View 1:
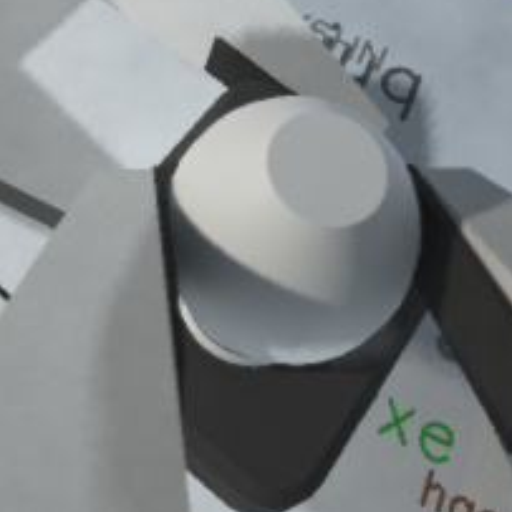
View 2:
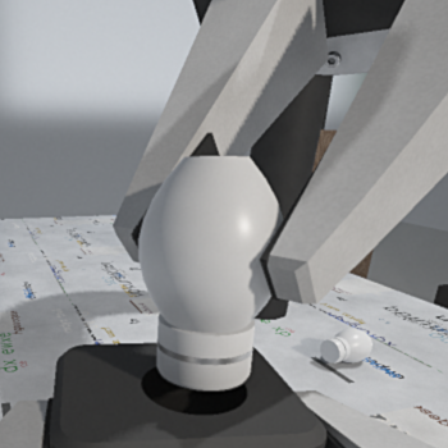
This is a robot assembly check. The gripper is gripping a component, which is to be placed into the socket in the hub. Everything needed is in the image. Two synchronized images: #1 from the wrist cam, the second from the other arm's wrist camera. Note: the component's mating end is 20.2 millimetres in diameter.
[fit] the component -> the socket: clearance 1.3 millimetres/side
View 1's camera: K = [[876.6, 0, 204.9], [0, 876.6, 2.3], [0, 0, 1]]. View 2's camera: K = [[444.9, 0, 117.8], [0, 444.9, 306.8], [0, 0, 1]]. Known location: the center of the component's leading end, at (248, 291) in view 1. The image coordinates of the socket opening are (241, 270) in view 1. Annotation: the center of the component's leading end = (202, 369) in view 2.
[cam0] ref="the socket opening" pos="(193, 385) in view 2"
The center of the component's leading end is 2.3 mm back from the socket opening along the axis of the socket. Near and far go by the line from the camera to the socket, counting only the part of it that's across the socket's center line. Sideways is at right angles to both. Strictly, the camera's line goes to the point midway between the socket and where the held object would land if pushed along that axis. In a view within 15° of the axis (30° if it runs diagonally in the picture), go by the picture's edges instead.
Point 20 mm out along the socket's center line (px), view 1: (261, 219)
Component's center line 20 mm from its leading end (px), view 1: (277, 245)
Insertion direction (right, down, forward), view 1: [-0.09, 0.57, 0.82]
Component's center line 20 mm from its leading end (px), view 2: (208, 281)
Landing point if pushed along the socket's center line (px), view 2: (201, 378)
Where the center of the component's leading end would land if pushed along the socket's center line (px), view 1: (246, 296)

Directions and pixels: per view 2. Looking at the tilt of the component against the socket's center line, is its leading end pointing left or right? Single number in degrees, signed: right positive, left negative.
1

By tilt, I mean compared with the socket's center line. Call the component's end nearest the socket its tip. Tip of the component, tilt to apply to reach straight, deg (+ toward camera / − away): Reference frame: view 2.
-3°

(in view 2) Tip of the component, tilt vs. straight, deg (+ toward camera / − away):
3°

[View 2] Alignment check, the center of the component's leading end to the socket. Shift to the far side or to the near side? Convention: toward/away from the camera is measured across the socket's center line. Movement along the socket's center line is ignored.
Near side

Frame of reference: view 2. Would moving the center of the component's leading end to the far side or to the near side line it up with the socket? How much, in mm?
3.3 mm to the near side

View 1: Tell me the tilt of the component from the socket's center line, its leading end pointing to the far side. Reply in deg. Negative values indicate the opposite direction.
0
